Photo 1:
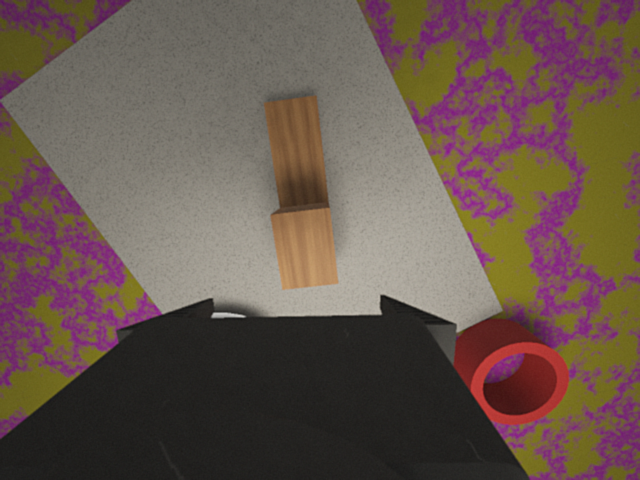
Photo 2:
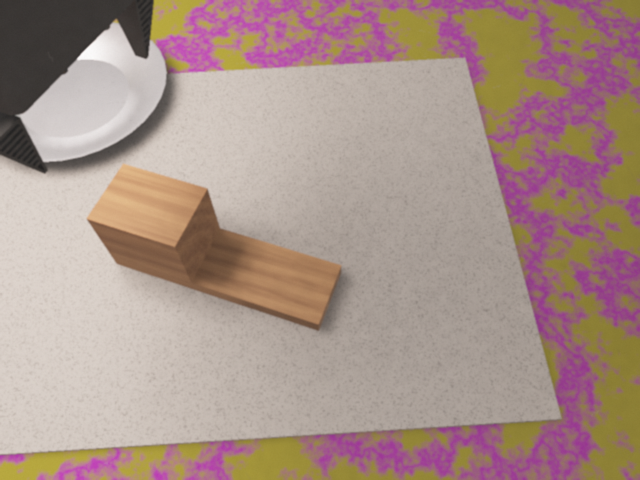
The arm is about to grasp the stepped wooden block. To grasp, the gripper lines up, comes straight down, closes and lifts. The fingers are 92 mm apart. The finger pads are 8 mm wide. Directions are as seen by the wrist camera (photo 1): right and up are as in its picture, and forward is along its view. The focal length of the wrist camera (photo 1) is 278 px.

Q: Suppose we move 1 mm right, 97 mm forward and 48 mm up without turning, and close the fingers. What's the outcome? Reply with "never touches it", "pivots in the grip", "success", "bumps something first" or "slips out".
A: success
